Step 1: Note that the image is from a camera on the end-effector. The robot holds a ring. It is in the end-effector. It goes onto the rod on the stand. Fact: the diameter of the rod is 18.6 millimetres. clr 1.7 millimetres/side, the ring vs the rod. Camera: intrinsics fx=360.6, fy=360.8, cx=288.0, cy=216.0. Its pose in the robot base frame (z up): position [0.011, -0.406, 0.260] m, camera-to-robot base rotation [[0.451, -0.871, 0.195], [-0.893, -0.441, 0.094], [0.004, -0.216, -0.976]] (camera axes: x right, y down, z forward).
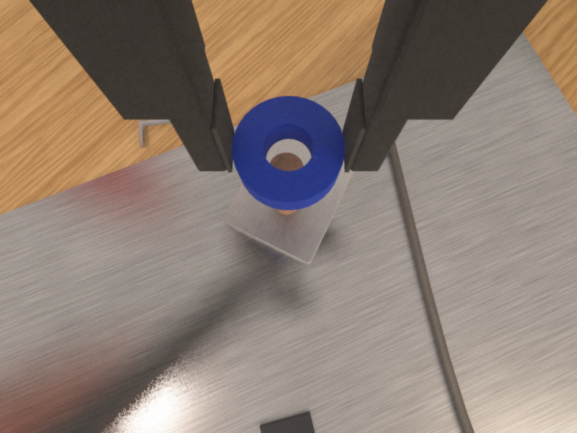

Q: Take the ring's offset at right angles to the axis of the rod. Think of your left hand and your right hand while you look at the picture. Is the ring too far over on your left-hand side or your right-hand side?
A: It's too far over on the right-hand side.
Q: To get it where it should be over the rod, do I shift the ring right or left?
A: left
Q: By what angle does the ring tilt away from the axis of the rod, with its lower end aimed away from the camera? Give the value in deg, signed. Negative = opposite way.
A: 0
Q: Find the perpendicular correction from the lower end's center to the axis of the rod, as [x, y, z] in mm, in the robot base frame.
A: [0.5, 1.7, 0.0]
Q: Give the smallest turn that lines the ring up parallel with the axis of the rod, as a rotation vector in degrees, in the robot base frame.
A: [1, 1, 0]
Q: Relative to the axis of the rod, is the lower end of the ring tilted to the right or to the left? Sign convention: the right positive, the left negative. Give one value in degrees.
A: 1
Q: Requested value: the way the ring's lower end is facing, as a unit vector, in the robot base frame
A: [0.01, -0.01, -1.00]
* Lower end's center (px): [288, 160]
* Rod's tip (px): [286, 169]
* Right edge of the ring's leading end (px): [340, 160]
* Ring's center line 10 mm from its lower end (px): [288, 152]
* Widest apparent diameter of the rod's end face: 35 px
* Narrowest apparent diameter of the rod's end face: 33 px
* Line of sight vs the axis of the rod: 20°
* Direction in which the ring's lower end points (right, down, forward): [0.01, 0.21, 0.98]
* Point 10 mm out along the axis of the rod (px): [286, 162]
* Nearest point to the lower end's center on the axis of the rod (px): [286, 158]
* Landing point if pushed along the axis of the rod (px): [288, 171]
